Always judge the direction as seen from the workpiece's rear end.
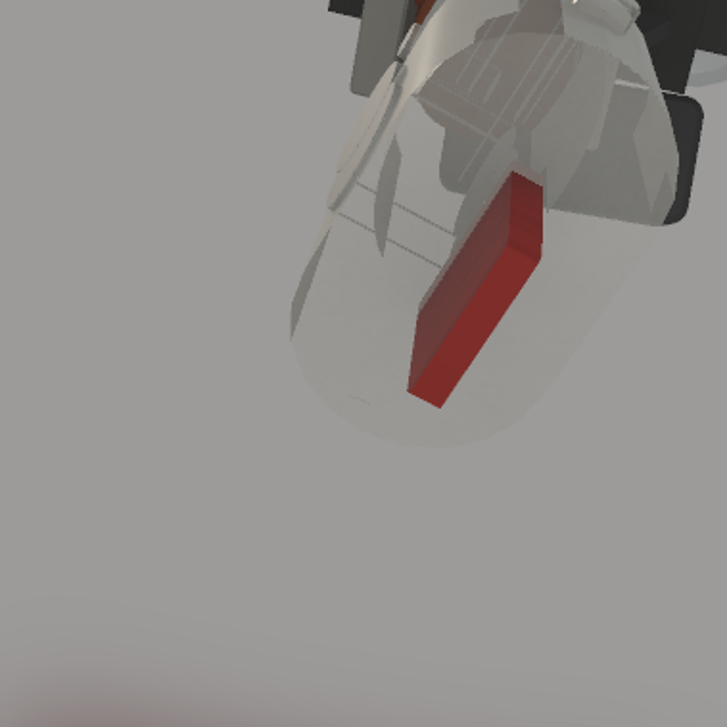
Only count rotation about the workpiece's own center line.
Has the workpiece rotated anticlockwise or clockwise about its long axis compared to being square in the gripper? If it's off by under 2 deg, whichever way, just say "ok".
Anticlockwise

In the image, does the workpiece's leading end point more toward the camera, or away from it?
Toward
